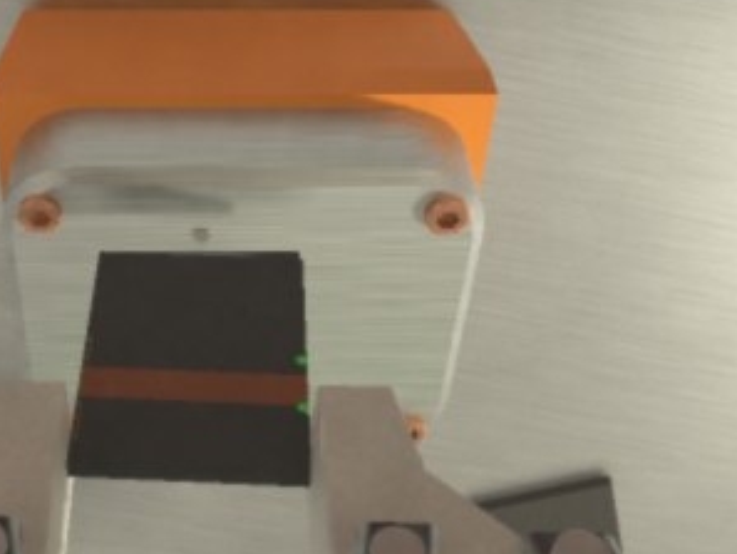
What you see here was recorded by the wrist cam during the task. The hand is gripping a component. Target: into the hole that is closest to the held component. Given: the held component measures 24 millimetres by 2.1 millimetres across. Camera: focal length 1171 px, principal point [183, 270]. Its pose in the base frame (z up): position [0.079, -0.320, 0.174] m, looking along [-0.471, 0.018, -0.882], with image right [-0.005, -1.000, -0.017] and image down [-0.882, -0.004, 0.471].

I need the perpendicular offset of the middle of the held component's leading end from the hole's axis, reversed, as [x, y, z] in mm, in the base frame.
[-5.8, 0.0, -1.4]

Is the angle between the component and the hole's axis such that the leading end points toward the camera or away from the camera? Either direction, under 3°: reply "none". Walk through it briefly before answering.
Leading end at [200, 260]
30 mm back along its center line: [189, 460]
If it were straight, that would be at [199, 462]
The difference has a component of 1.1 px toward the camera
At about 6.38 px/mm, that's 1.1 / 6.38 = 0.2 mm
Its back end leans asin(0.2 / 30) = 0° that way
So: none

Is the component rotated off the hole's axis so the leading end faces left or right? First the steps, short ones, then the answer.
Leading end at [200, 260]
30 mm back along its center line: [189, 460]
If it were straight, that would be at [199, 462]
The difference has a component of 10.4 px left
At about 10.08 px/mm, that's 10.4 / 10.08 = 1.0 mm
Its back end leans asin(1.0 / 30) = 2° that way, so its leading end points right
So: right

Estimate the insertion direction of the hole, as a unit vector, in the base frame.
[0.24, 0.00, -0.97]

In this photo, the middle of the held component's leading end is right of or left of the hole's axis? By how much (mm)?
left, 0.1 mm

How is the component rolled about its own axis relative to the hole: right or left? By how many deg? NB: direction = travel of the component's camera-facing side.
right, 1°

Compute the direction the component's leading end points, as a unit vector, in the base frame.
[0.24, -0.03, -0.97]

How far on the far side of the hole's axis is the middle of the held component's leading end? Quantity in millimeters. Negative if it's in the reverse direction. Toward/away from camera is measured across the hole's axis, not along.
-5.9

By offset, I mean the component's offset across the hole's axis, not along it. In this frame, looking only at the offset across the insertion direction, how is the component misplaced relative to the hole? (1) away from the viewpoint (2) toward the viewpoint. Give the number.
2

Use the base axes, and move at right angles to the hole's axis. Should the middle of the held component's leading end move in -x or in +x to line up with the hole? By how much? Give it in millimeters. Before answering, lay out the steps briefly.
Move right ≈ 0.1 mm, along [0.00, -1.00, 0.00]
Move away from the camera ≈ 5.9 mm, along [-0.97, 0.00, -0.24]
x: 0.1 × 0.0 + 5.9 × -0.97 = -5.7 mm
So: -x, 5.7 mm

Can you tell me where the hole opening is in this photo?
[201, 259]

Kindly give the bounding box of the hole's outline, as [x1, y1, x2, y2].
[102, 250, 300, 268]

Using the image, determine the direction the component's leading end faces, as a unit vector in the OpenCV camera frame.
[0.05, -0.67, 0.74]

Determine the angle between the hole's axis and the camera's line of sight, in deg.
42°

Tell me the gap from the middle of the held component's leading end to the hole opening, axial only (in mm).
6.9 mm

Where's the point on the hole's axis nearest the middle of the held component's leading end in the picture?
[201, 297]

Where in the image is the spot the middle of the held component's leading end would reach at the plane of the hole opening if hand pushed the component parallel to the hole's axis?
[201, 223]
